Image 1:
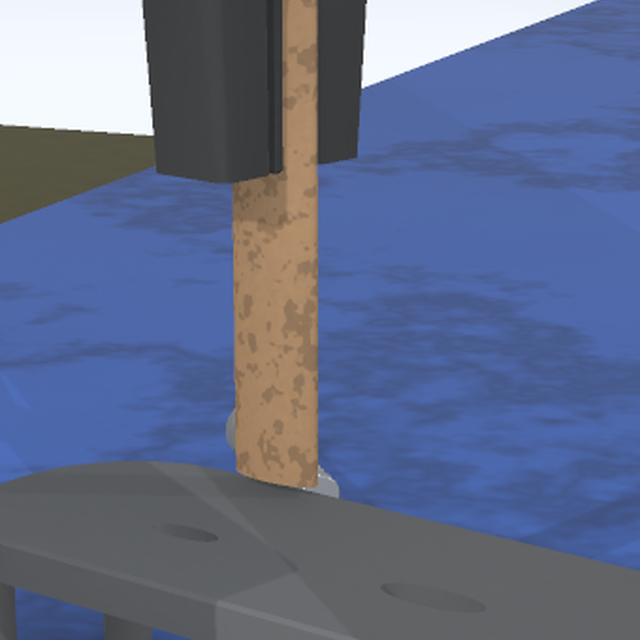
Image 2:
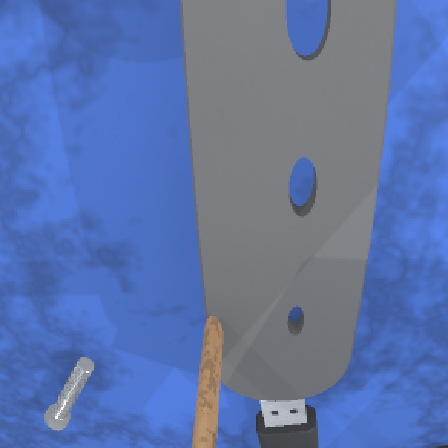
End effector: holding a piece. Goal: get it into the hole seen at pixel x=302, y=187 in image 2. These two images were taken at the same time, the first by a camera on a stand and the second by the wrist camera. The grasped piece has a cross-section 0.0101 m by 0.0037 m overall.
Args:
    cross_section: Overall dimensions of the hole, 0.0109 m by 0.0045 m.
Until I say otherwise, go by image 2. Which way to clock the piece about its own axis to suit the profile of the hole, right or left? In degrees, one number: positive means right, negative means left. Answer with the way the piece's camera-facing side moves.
-1

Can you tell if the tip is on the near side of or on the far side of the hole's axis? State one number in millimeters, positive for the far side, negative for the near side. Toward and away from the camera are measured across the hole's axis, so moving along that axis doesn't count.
31

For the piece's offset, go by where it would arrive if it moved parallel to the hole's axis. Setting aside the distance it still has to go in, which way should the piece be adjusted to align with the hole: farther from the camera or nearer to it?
Nearer

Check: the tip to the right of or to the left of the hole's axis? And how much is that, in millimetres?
Left, 16 mm

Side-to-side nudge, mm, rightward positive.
16 mm
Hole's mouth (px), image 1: (432, 597)
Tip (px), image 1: (276, 477)
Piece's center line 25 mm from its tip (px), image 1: (274, 224)
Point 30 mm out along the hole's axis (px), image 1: (438, 254)
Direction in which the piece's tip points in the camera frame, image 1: [-0.01, 0.93, 0.36]
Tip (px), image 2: (213, 335)
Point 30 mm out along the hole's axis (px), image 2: (323, 303)
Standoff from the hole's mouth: 1 mm
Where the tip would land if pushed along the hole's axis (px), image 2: (214, 331)
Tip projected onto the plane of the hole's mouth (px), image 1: (276, 487)
